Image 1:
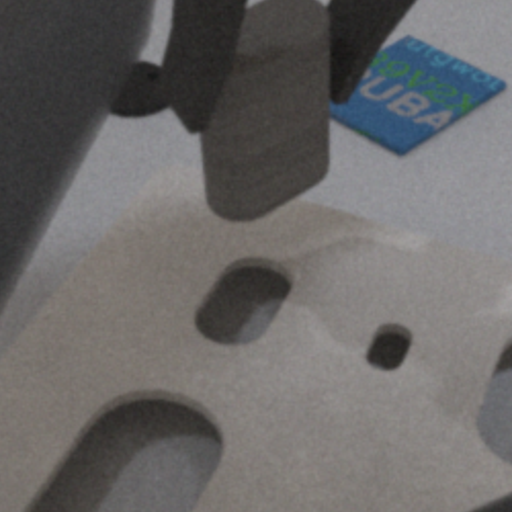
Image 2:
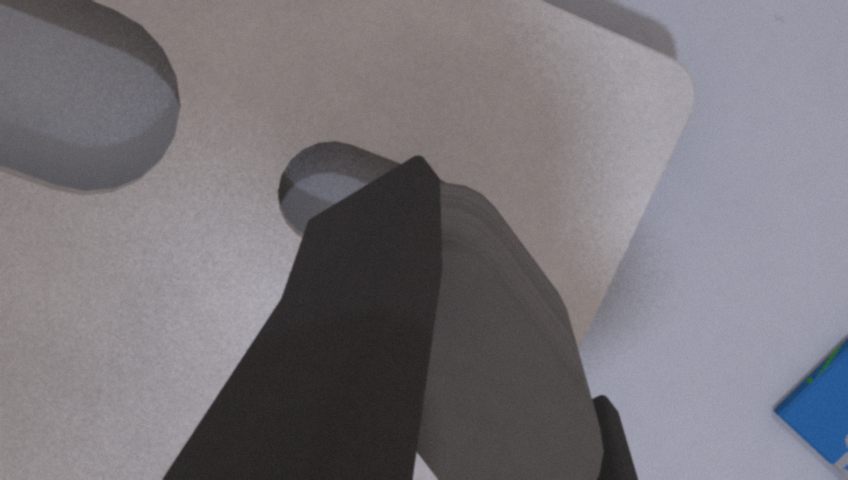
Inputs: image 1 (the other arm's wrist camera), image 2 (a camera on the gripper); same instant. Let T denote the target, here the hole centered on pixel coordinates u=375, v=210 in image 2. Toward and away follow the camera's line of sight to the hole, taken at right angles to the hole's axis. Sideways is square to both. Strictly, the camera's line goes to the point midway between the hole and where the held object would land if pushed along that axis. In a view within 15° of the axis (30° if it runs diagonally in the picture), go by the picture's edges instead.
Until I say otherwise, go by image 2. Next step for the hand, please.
Tilt the gripped object's rear end 8° right and 9° to the far side, pivoting on its leading end. Roll it 31° counterclockwise, as seen from its rear end. Shift the gripped object 9.9 mm left and 8.1 mm to the near side. Then push it straight in.
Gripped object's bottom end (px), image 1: [268, 179]
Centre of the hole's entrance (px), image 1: [244, 299]
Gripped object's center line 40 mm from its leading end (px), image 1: [261, 46]
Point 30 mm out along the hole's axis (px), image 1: [251, 195]
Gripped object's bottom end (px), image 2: [478, 284]
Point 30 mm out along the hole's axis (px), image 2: [392, 270]
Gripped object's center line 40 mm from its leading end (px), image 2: [474, 380]
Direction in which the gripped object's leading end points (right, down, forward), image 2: [0.06, -0.19, 0.98]
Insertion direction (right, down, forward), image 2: [-0.12, -0.28, 0.95]
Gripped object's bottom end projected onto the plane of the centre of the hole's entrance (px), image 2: [451, 232]
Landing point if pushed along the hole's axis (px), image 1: [261, 265]
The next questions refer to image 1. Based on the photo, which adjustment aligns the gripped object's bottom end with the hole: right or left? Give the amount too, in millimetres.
Left, 3.4 mm
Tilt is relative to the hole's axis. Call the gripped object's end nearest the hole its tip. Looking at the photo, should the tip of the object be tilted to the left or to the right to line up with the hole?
To the left.
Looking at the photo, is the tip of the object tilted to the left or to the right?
To the right.
